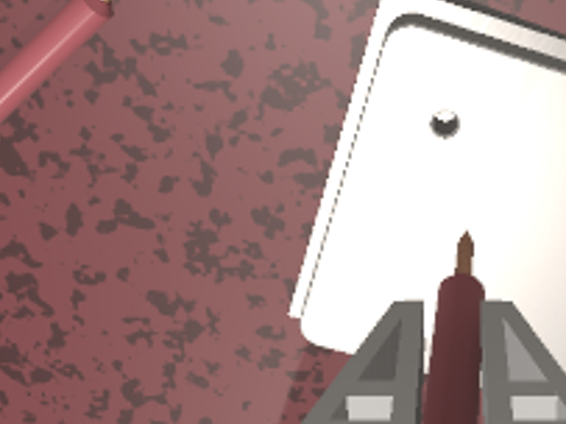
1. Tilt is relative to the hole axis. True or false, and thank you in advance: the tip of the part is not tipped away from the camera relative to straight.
True
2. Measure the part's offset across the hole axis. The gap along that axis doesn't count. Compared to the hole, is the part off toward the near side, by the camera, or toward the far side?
Toward the far side, 12.9 mm.
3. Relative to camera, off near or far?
Far
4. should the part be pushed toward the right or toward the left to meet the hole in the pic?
toward the left
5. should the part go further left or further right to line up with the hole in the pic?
further left
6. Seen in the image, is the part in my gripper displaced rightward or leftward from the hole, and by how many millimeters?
Rightward, 3.6 mm
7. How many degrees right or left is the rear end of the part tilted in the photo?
3° left.
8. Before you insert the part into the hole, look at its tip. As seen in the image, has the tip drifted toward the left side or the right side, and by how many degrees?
The right side, 3 degrees
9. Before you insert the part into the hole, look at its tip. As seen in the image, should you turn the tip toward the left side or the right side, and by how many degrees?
The left side, 3 degrees
